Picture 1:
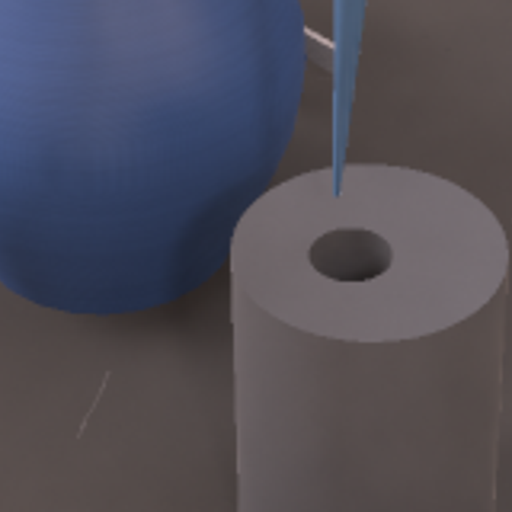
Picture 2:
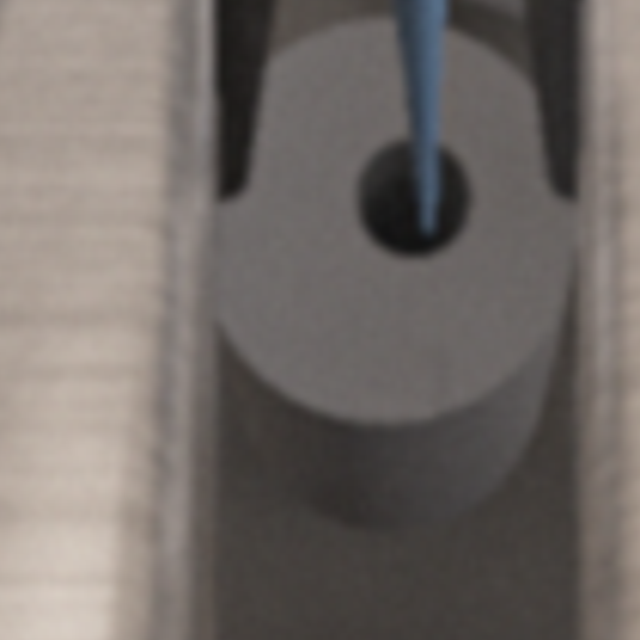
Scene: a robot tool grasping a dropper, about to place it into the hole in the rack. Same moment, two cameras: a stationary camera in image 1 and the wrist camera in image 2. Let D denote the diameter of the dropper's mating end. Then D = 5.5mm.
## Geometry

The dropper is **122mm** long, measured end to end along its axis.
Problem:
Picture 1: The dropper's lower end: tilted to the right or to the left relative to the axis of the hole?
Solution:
left
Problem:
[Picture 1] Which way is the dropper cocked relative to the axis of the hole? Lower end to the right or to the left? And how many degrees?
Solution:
3° left
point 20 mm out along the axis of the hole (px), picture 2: (413, 130)
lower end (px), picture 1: (336, 194)
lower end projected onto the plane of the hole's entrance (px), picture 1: (336, 232)
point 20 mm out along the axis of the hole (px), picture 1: (351, 150)
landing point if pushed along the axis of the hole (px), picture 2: (427, 249)
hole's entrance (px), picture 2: (413, 196)
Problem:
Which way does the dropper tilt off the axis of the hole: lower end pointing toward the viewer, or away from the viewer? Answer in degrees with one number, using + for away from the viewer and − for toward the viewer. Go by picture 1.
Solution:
8
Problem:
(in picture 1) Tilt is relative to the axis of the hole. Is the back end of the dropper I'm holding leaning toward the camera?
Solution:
Yes.
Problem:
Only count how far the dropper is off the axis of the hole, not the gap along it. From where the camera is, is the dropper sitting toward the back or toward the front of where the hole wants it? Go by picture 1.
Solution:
back
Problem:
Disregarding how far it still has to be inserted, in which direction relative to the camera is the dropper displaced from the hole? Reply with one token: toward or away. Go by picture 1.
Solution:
away
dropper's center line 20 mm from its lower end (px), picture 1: (343, 102)
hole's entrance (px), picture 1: (351, 254)
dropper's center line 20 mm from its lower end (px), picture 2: (423, 129)
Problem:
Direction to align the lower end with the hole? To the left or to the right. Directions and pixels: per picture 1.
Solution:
right
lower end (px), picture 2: (427, 226)
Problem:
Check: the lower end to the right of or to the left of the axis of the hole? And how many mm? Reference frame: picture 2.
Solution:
2 mm right
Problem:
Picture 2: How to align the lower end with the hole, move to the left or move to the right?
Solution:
left
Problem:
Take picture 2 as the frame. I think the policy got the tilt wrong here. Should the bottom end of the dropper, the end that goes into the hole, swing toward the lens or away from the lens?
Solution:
away
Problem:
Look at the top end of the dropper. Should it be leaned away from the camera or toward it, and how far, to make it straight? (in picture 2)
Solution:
Toward the camera, 9 degrees
